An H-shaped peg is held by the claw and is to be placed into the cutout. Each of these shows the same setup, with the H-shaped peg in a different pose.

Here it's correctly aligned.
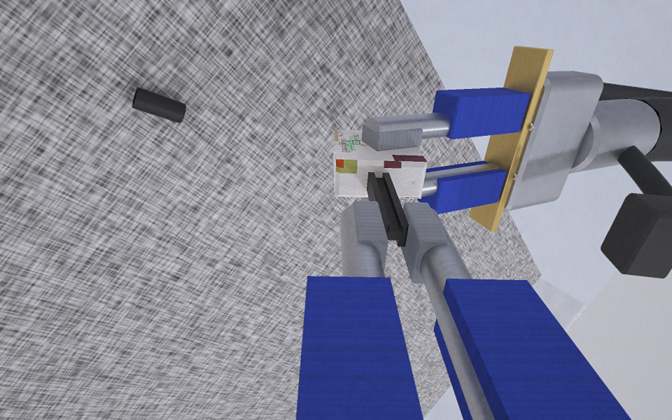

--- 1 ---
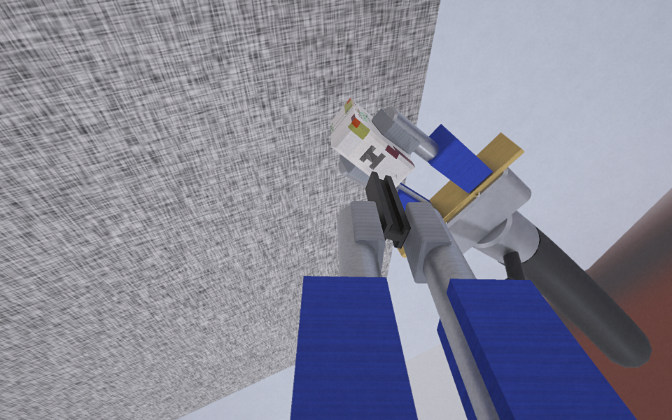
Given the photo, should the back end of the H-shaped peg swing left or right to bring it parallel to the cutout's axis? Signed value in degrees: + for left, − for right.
0.0

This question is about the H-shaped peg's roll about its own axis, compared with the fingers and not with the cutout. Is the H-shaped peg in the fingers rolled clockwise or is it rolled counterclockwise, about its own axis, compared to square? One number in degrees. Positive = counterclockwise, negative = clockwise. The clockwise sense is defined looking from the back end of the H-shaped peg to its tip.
-14.3

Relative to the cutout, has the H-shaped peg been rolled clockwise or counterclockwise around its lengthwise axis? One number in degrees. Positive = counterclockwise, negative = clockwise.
+22.6

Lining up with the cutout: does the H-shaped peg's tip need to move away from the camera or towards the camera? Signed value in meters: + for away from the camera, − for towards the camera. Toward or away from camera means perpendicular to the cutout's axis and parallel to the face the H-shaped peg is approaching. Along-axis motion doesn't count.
-0.0042
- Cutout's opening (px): (372, 157)
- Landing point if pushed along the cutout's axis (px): (372, 164)
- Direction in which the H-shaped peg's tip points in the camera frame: [-0.02, -0.49, 0.87]
